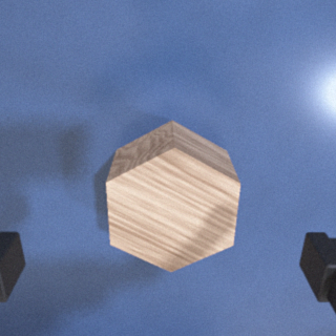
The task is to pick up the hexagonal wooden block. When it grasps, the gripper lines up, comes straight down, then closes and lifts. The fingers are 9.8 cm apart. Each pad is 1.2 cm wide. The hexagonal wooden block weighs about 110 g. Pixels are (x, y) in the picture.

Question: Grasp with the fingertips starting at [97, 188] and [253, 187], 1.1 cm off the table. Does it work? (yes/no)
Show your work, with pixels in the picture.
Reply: Way in: clear.
The fingers overlap it by 3.0 cm from their tips.
Width at the pads: 6.9 cm
Once gripped, the pads press on it head-on.
Weight: about 110 g
Center of mass: [171, 195], 0.1 cm horizontally from the middle of where it's gripped
The pads can hold that.
Answer: yes
